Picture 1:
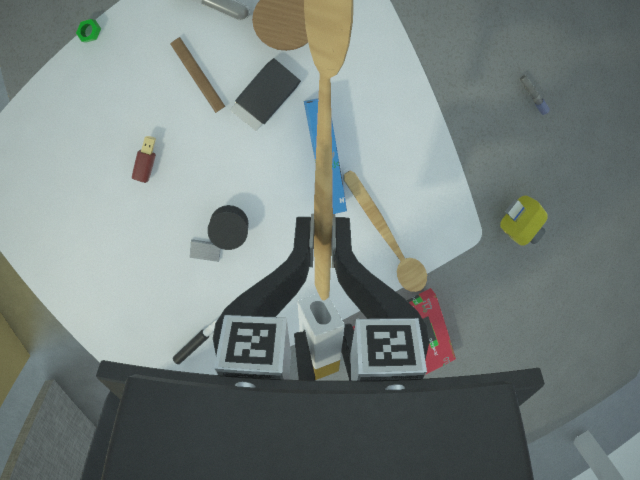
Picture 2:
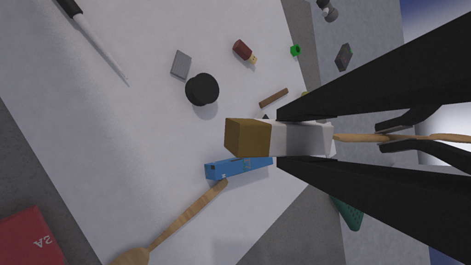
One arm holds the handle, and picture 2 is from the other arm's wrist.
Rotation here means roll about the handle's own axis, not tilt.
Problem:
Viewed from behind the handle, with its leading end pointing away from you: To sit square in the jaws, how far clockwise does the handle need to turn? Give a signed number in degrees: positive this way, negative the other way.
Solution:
+24
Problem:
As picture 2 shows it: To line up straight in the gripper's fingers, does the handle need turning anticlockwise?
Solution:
yes
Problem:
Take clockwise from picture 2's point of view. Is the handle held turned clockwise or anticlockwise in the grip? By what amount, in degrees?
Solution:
24° clockwise
